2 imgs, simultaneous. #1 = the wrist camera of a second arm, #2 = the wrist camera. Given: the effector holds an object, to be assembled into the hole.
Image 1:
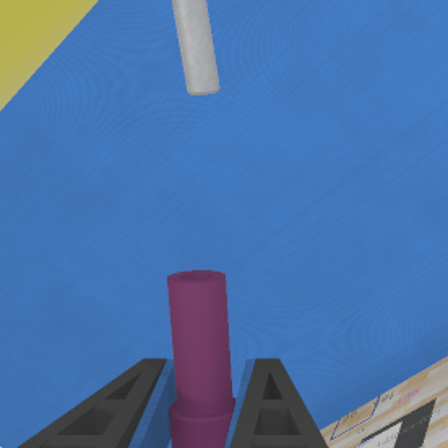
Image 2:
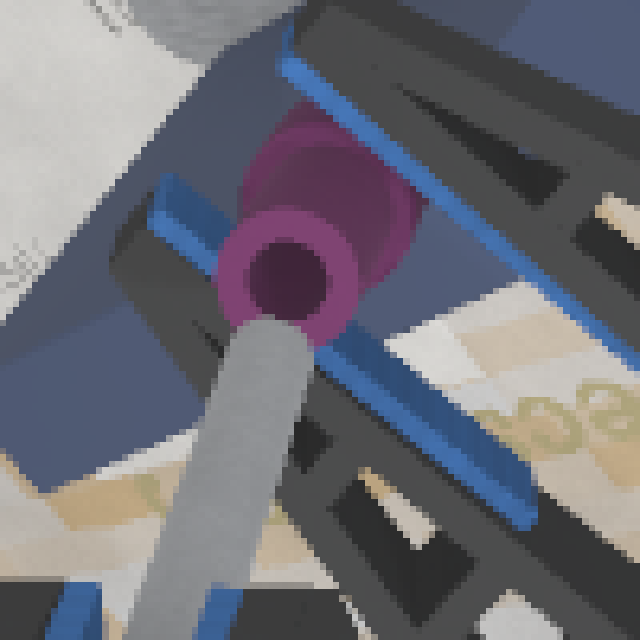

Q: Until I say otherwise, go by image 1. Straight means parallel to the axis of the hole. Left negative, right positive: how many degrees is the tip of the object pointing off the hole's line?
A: 6°
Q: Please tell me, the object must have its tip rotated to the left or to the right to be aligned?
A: To the left.
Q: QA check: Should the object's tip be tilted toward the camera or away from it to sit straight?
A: The tip should be tilted 4° toward the camera.
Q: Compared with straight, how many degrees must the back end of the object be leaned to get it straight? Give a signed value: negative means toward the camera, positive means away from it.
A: +4°
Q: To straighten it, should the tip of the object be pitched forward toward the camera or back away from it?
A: The tip should be pitched forward toward the camera.
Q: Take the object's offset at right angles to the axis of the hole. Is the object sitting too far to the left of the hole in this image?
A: No
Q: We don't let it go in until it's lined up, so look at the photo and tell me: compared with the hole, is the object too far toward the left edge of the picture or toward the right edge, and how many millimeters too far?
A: Toward the right edge, 2.9 mm
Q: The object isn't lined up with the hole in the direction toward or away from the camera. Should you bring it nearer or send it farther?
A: Farther
